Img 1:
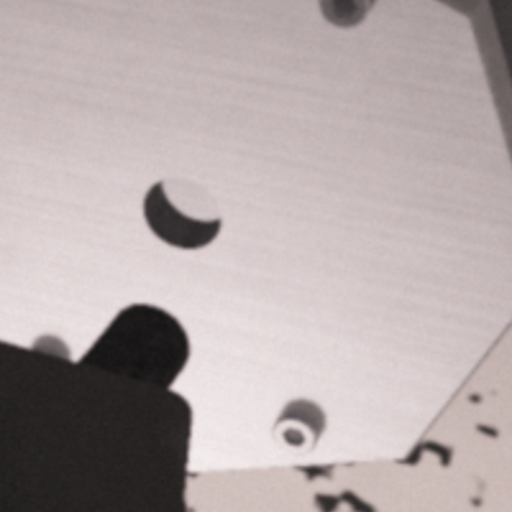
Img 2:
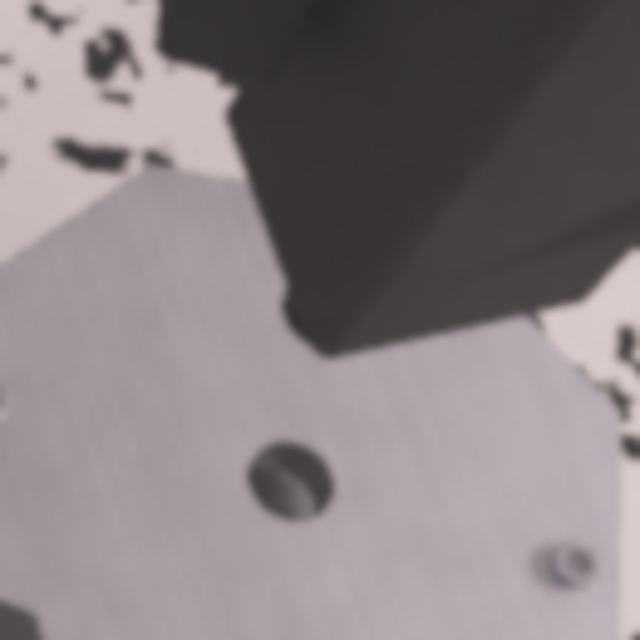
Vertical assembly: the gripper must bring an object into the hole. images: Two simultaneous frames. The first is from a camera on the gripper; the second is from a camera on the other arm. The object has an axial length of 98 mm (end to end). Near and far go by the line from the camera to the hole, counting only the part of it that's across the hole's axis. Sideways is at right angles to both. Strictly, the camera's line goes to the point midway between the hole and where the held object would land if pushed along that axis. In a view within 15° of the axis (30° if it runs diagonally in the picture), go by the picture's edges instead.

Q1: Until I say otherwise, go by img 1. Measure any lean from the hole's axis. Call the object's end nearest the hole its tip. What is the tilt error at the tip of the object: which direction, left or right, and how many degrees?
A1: Right, 4.1°
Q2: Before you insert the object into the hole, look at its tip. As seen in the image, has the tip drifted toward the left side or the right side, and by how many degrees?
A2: The right side, 4.1 degrees
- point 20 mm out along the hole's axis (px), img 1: [118, 312]
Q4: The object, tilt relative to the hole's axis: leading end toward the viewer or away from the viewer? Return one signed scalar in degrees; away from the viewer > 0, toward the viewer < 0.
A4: 1.7
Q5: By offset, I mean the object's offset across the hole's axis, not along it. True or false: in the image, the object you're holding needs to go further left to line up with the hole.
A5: True
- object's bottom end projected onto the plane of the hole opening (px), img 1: [239, 195]
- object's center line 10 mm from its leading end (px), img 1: [108, 394]
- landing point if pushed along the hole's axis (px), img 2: [235, 435]
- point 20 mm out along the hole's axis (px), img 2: [356, 398]
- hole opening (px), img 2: [291, 481]
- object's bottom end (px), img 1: [151, 340]
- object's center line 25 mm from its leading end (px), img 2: [410, 193]
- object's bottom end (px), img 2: [324, 310]
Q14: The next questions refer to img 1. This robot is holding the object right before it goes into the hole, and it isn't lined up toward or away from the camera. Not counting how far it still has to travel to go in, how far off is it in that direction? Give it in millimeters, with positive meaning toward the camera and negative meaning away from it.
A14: +5.7 mm
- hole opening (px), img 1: [181, 213]
